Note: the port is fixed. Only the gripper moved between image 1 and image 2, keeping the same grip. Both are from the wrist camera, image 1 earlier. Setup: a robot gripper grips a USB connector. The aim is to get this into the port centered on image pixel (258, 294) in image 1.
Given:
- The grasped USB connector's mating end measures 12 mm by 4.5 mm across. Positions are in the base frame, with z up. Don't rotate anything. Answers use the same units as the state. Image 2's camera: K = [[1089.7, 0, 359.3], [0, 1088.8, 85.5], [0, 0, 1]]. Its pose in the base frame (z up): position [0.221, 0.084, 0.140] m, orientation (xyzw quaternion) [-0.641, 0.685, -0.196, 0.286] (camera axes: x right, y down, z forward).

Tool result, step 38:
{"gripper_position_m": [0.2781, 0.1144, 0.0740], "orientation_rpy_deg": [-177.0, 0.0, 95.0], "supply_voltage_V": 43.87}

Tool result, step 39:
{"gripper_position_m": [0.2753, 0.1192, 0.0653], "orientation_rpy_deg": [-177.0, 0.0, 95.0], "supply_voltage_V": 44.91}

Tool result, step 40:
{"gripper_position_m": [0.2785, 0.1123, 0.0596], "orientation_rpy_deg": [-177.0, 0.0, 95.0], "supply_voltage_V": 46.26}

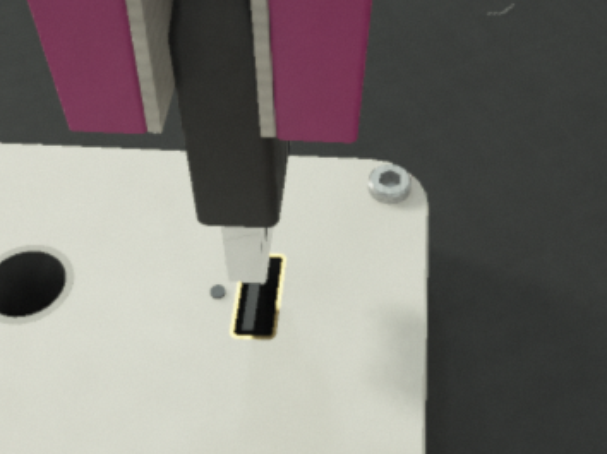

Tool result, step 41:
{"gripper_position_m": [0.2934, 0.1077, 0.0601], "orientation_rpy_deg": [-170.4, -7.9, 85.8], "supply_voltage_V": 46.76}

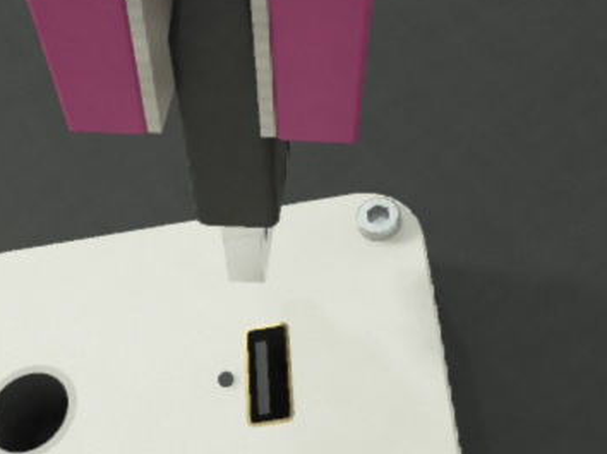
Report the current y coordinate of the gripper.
0.1077

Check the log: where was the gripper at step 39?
[0.2753, 0.1192, 0.0653]
